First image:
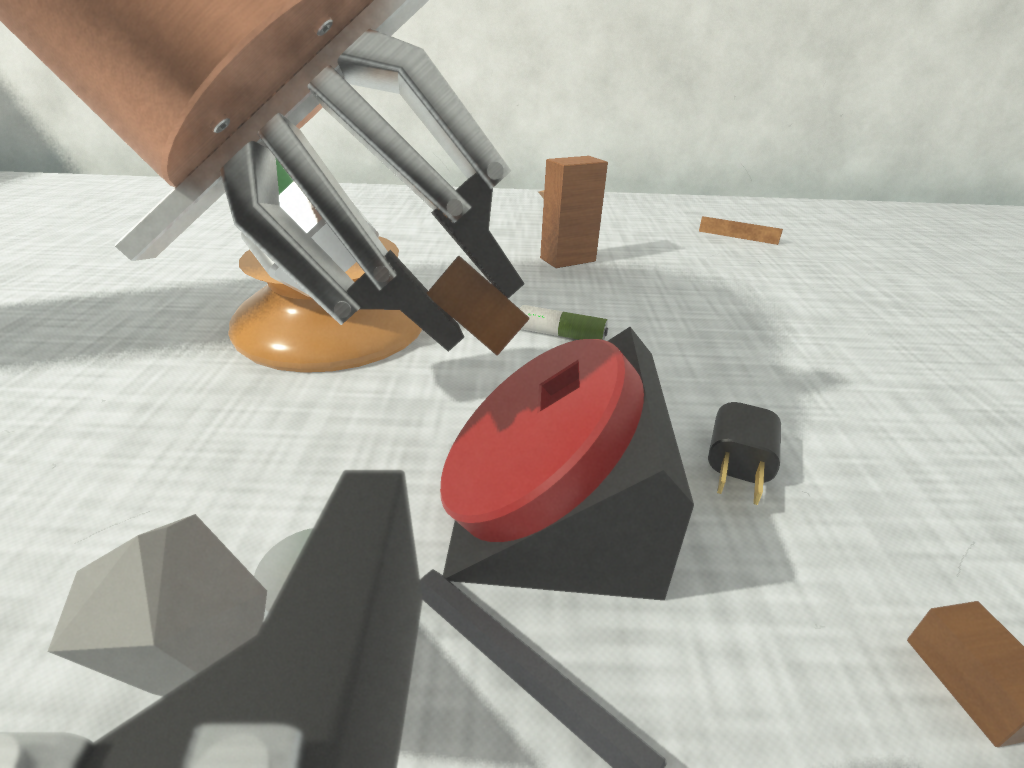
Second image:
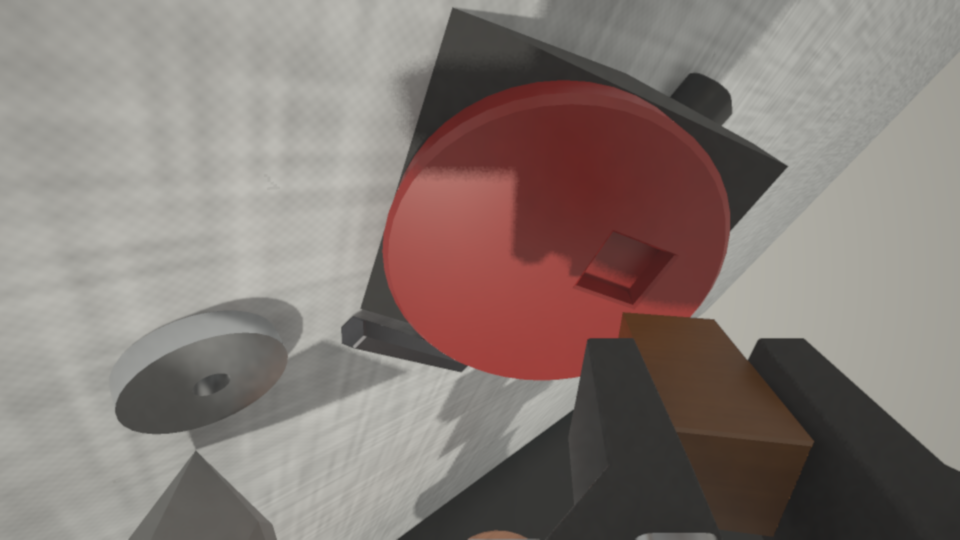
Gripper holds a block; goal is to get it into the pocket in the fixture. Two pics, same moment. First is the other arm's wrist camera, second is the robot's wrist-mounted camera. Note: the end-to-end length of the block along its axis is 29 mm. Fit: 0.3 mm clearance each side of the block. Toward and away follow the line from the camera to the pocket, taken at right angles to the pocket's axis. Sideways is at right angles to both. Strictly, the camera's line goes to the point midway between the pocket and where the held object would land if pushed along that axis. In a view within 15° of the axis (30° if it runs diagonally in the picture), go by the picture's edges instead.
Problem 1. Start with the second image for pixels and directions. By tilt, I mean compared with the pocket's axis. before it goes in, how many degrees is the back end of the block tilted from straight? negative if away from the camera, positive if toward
+15.2°
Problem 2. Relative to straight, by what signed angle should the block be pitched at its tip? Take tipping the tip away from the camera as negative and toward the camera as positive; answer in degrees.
+15.2°
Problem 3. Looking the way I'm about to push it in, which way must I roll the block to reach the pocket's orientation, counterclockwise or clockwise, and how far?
Clockwise, 22.0°.
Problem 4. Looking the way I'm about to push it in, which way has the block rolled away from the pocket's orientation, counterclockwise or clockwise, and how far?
Counterclockwise, 22.0°.
